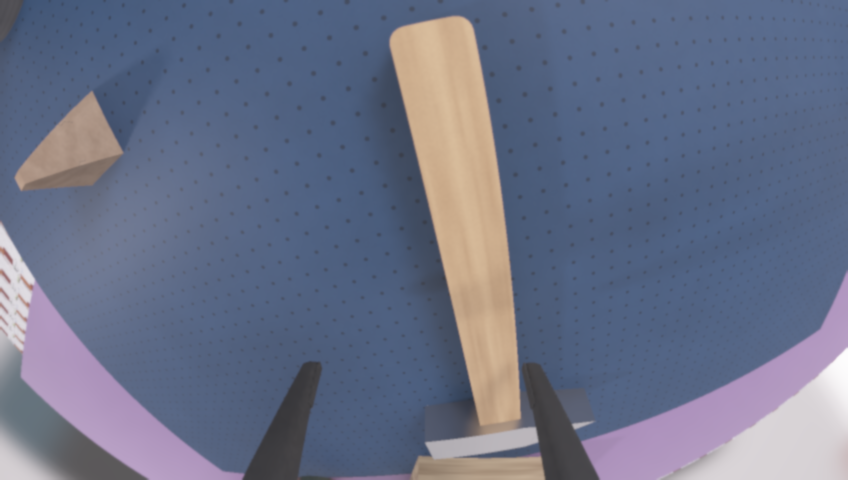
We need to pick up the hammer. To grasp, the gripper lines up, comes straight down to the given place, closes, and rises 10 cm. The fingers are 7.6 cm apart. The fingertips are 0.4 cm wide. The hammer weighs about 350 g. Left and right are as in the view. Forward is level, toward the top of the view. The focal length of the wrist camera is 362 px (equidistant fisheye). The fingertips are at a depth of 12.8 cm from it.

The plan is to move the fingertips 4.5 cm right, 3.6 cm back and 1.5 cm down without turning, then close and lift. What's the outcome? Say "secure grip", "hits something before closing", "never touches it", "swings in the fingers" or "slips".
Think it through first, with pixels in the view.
Open fingertips: (437, 389) and (587, 379)
Their height above the table: 1.3 cm
Way in: clear.
The fingers overlap it by 0.5 cm from their tips.
Width at the pads: 2.0 cm
Once gripped, the pads press on it head-on.
Weight: about 350 g
Center of mass: (493, 414), 2.7 cm horizontally from the middle of where it's gripped
The pads can hold that.
Answer: secure grip
